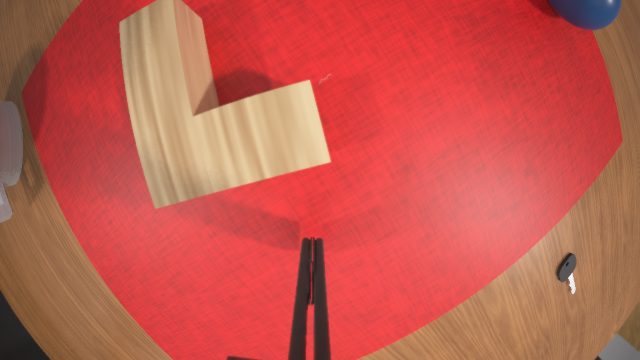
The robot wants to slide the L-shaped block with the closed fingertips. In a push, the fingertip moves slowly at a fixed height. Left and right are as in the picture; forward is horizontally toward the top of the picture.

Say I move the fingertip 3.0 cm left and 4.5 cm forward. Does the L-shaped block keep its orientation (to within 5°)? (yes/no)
yes

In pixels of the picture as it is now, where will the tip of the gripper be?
(238, 149)

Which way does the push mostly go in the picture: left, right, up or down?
up

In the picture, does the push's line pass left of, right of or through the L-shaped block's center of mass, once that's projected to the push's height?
Through it
